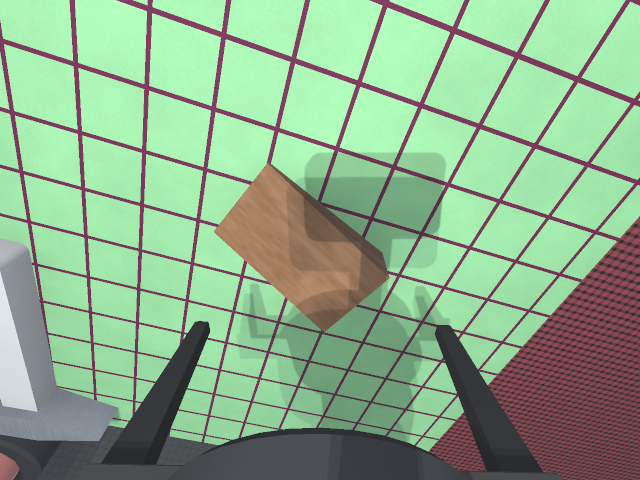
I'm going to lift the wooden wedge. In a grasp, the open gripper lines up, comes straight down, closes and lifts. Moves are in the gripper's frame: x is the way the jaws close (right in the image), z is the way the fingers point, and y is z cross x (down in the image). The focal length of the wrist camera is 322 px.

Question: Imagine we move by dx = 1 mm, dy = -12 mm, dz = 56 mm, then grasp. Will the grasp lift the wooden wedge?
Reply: No

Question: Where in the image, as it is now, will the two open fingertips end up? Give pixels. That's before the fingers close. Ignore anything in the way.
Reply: (239, 237) and (413, 239)

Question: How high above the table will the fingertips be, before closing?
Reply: 19 mm
